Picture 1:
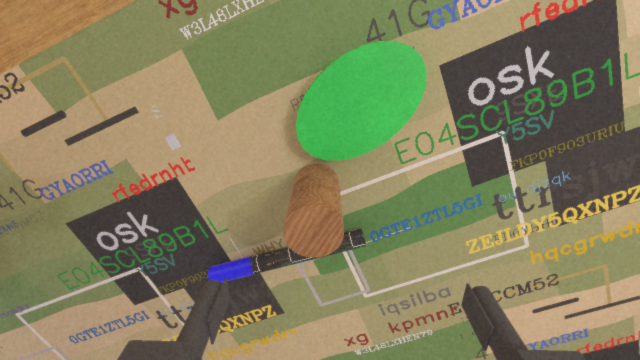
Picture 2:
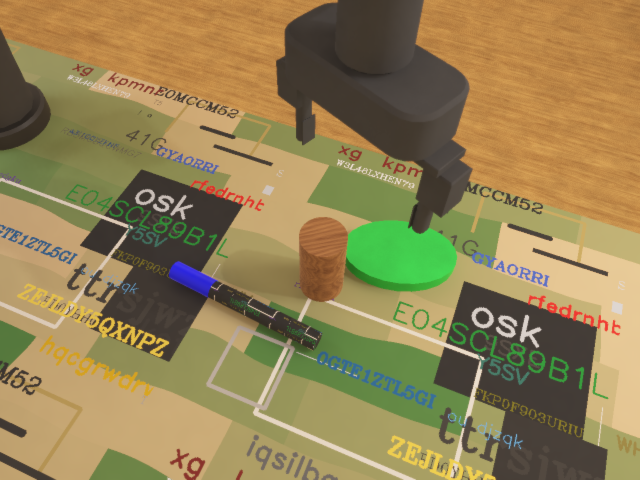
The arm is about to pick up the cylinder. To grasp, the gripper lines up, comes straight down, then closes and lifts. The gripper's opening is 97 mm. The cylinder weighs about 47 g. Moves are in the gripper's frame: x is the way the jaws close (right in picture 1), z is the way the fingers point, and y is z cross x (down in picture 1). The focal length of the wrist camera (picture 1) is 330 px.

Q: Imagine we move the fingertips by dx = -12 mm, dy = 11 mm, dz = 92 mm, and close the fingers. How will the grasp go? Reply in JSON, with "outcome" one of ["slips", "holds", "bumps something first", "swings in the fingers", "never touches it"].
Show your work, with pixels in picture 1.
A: Open fingertips: (249, 206) and (391, 209)
Their height above the table: 45 mm
Way in: clear.
The fingers overlap it by 25 mm from their tips.
Width at the pads: 37 mm
Once gripped, the pads press on it head-on.
Weight: about 47 g
Center of mass: (315, 205), 4 mm horizontally from the middle of where it's gripped
The pads can hold that.
Answer: {"outcome": "holds"}

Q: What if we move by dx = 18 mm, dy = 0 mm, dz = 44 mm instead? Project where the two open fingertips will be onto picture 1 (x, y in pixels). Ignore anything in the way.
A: (284, 231) and (465, 235)

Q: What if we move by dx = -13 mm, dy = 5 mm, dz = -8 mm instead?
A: (192, 311) and (436, 317)

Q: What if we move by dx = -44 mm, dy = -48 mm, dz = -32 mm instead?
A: (16, 227) and (377, 235)

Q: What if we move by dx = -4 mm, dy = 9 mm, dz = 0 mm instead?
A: (221, 305) and (450, 310)

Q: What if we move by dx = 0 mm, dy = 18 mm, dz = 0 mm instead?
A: (232, 321) and (455, 326)

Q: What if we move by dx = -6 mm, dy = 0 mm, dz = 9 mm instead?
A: (219, 273) and (440, 278)

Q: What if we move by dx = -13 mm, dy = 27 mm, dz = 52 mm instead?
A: (235, 262) and (399, 265)

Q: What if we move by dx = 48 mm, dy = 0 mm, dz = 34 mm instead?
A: (340, 244) and (533, 248)
